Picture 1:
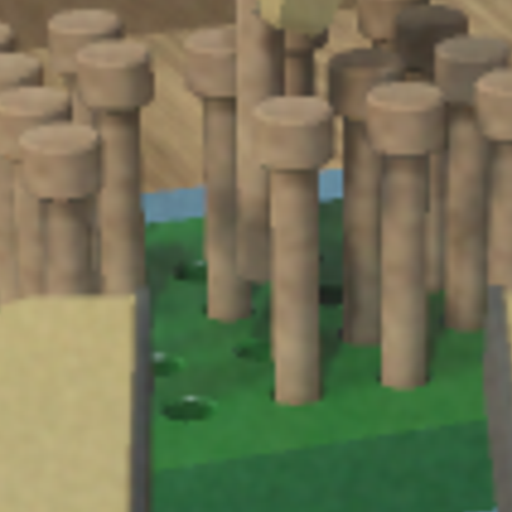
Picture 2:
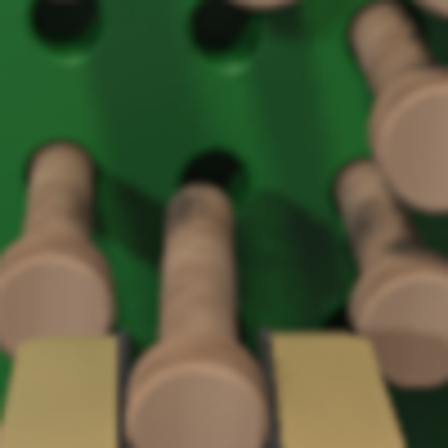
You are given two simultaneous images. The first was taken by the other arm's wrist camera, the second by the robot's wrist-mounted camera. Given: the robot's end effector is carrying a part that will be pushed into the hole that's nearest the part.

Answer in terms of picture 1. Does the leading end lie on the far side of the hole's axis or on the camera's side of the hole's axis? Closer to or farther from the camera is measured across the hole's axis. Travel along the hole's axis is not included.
Camera's side

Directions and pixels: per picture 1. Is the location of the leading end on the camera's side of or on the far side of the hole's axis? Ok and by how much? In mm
Camera's side, 1.9 mm

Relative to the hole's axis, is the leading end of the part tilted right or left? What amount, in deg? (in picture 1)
Left, 0.9°

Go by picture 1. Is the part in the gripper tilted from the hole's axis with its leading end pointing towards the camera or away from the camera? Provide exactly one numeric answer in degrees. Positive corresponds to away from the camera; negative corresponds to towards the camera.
2.1

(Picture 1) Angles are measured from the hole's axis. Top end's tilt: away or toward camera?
toward

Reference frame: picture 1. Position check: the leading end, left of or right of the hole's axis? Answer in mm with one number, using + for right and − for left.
0.0

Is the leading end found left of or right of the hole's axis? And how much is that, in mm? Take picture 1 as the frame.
0.0 mm
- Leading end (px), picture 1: (261, 272)
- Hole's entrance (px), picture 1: (262, 349)
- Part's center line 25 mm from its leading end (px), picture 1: (260, 69)
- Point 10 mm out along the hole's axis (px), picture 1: (260, 271)
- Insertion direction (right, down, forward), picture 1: [0.01, 0.86, 0.51]
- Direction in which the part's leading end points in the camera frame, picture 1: [0.00, 0.84, 0.54]
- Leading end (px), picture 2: (199, 217)
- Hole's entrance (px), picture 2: (216, 187)
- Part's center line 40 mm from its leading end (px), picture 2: (197, 404)
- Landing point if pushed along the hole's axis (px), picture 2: (195, 179)
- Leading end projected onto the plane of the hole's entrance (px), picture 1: (262, 355)

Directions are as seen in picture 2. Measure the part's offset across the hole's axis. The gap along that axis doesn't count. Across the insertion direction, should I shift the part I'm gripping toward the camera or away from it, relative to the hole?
I should shift it away from the camera.

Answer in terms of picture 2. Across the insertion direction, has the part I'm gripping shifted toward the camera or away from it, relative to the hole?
It has shifted toward the camera.

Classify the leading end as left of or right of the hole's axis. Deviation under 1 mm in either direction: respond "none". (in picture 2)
Left

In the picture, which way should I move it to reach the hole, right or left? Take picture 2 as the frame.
right
